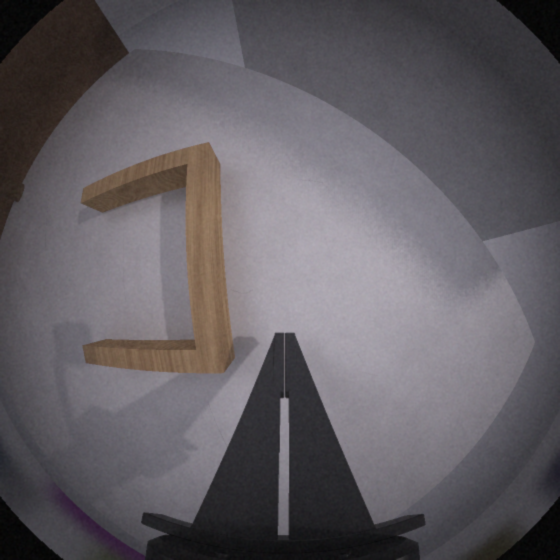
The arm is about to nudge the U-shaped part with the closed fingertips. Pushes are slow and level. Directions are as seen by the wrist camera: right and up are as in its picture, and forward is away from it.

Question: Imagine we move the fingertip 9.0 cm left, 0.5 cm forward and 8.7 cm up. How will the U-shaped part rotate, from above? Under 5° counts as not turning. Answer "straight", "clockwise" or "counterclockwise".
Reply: counterclockwise
